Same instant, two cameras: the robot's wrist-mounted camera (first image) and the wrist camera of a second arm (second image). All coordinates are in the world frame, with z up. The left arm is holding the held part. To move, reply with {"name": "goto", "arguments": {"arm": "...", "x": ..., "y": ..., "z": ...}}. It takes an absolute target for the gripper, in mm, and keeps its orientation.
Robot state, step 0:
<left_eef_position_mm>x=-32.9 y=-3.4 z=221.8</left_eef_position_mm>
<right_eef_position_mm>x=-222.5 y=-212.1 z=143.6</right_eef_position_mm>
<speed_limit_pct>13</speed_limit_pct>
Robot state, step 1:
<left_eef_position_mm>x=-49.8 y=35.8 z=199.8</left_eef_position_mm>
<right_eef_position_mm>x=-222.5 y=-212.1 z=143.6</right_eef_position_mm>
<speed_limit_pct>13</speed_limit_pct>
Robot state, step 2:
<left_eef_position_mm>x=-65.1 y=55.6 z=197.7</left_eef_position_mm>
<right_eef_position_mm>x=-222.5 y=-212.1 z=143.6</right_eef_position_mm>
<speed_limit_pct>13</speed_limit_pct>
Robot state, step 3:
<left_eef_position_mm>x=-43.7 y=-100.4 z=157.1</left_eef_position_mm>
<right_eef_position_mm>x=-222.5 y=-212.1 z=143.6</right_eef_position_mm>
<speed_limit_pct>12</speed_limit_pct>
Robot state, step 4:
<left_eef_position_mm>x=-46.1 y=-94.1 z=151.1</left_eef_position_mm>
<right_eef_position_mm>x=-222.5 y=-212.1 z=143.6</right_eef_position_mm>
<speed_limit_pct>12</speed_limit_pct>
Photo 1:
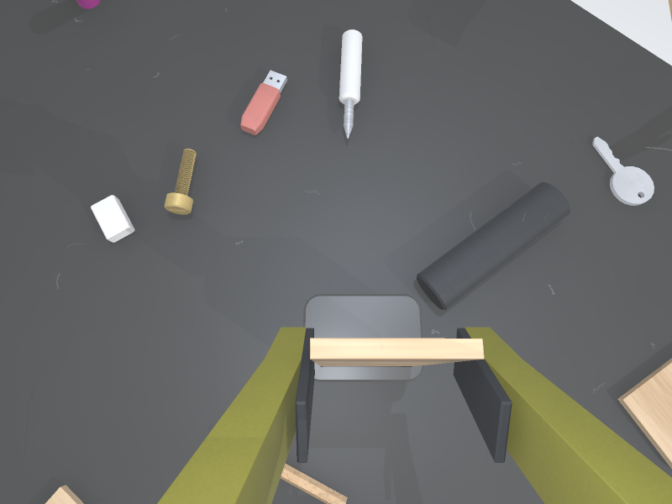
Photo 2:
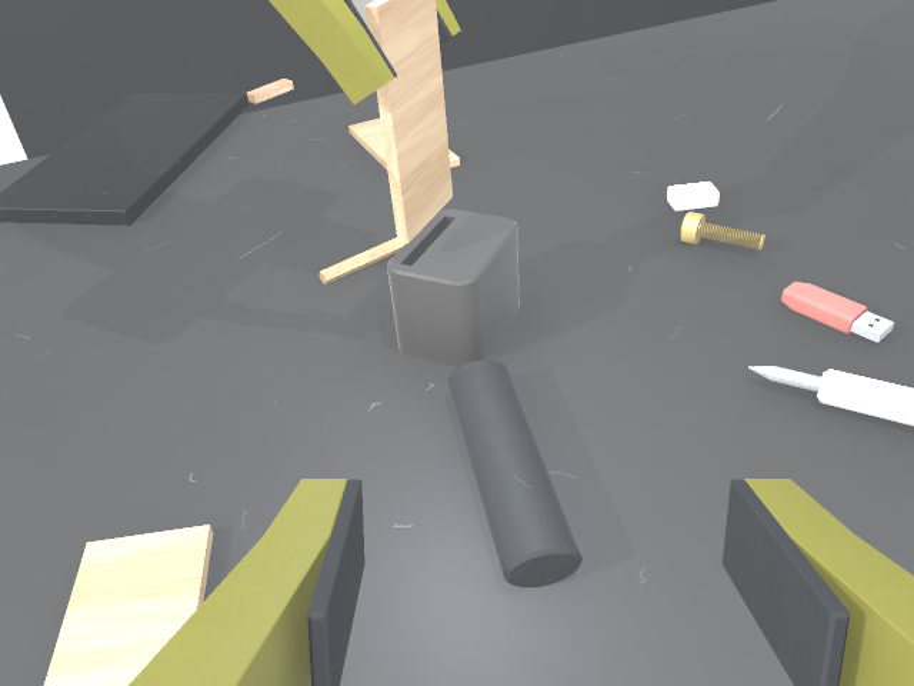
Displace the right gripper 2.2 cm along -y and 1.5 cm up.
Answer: {"name": "goto", "arguments": {"arm": "right", "x": -222.5, "y": -234.1, "z": 158.6}}
